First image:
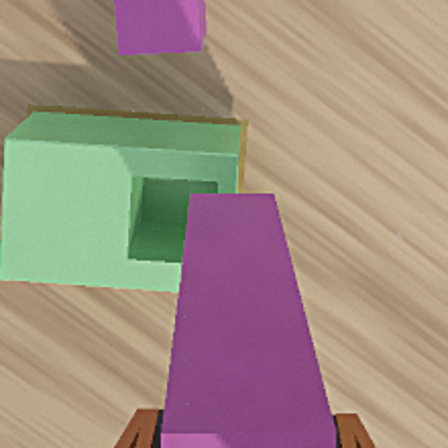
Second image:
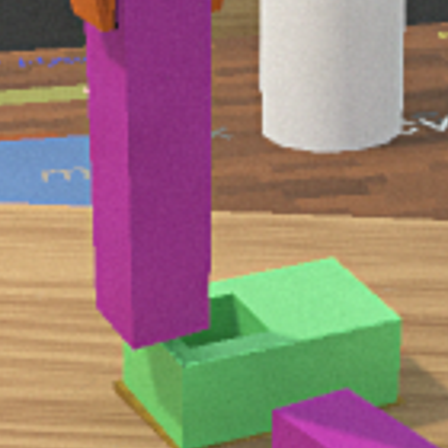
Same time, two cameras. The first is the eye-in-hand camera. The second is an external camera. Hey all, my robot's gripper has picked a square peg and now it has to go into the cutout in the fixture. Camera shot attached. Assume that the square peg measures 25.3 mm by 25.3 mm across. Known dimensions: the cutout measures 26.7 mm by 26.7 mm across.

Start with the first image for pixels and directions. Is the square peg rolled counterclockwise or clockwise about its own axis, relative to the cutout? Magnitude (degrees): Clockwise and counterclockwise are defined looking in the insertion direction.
Counterclockwise, 3°
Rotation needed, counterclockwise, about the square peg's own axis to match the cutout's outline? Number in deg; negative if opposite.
-3
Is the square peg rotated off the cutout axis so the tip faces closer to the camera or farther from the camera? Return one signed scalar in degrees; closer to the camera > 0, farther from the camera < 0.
-6
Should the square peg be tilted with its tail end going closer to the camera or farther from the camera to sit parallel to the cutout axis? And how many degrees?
Farther, 6°
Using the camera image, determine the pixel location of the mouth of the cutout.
(172, 220)
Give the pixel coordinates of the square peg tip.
(231, 235)
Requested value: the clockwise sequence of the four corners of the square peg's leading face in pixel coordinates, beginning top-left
(190, 192), (274, 193), (273, 277), (189, 277)
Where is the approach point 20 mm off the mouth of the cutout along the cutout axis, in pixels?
(163, 252)
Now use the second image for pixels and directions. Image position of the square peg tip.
(152, 317)
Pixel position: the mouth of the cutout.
(211, 320)
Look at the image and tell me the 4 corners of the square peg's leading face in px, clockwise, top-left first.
(95, 307), (171, 285), (210, 328), (133, 350)
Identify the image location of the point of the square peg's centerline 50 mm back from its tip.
(150, 169)
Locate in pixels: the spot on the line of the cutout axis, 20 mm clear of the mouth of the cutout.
(211, 259)
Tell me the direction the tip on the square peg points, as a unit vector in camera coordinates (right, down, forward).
[0.00, 0.75, 0.66]
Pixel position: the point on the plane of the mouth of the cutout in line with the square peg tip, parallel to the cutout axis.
(152, 330)
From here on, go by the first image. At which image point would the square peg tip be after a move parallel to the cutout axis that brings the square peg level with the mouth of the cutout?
(232, 228)
